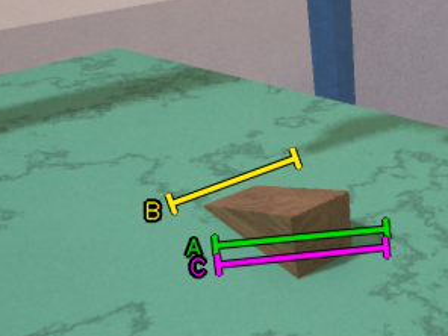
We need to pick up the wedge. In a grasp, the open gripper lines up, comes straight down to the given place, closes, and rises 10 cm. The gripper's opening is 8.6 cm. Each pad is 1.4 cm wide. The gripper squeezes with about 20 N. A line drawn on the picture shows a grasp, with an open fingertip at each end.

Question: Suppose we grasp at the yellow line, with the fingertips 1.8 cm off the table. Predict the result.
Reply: The fingers miss it, and close on air.
